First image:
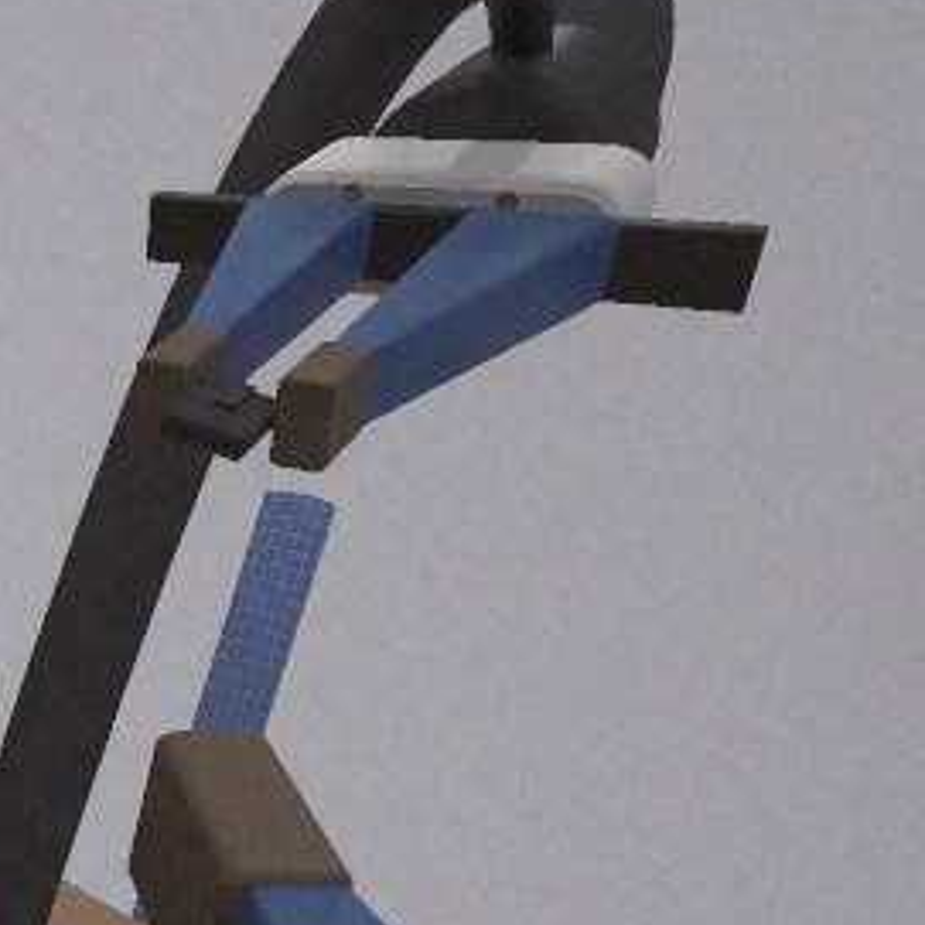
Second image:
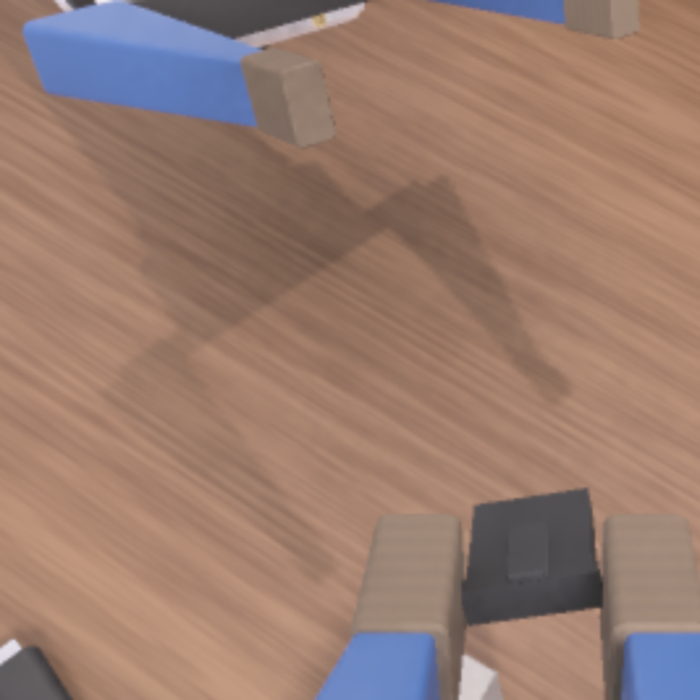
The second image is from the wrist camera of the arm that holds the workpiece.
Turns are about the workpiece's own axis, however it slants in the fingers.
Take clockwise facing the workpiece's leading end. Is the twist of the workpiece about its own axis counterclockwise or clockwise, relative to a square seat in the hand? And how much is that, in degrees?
10° clockwise
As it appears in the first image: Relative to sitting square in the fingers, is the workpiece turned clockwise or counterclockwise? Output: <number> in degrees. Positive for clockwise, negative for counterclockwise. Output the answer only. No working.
10
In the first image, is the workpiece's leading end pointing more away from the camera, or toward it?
Toward
